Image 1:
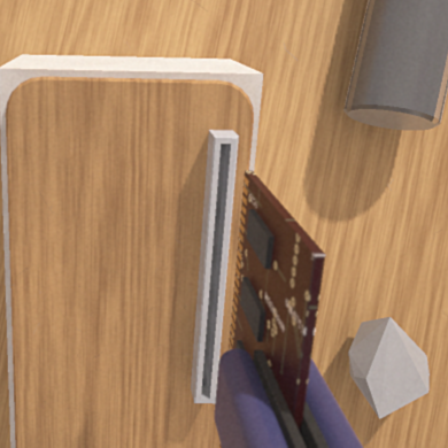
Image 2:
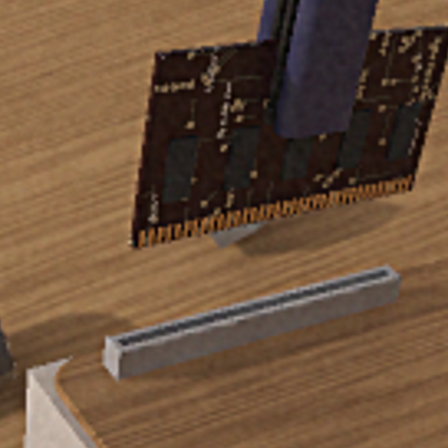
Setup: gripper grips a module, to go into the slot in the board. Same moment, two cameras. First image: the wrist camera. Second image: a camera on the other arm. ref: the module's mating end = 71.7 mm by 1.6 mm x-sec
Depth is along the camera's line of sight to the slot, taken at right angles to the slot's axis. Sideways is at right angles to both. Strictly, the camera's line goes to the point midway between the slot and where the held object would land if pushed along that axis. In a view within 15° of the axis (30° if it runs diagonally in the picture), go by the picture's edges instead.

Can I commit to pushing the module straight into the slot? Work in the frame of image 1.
Yes. It's lined up and straight, so guide it straight in.
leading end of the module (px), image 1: (233, 326)
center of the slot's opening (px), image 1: (215, 280)
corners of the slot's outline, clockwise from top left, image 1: (220, 145), (231, 146), (210, 397), (201, 397)
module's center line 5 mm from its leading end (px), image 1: (238, 339)
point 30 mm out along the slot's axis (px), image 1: (240, 346)
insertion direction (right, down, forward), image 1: [0.00, -0.28, 0.96]
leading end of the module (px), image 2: (281, 215)
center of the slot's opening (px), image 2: (264, 304)
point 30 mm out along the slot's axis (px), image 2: (288, 186)
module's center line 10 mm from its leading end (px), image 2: (289, 174)
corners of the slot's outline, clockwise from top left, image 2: (119, 339), (384, 269), (391, 275), (125, 346)
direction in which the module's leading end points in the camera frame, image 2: [-0.25, 0.79, 0.55]
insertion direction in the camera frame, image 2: [-0.25, 0.79, 0.55]
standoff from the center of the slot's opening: 22.9 mm
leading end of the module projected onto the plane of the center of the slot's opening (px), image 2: (263, 304)
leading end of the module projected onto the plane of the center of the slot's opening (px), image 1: (215, 278)
